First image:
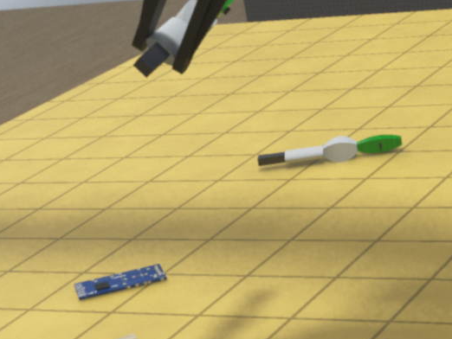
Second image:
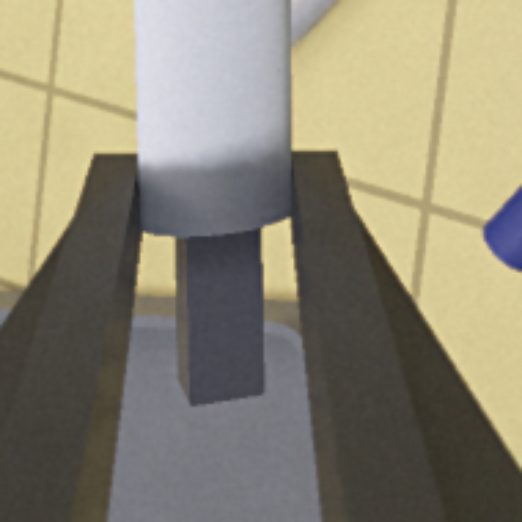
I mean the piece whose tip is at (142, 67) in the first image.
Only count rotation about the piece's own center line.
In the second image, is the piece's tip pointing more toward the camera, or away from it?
away
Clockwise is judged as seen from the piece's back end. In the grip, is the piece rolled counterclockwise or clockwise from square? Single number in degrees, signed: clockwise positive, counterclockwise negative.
-16
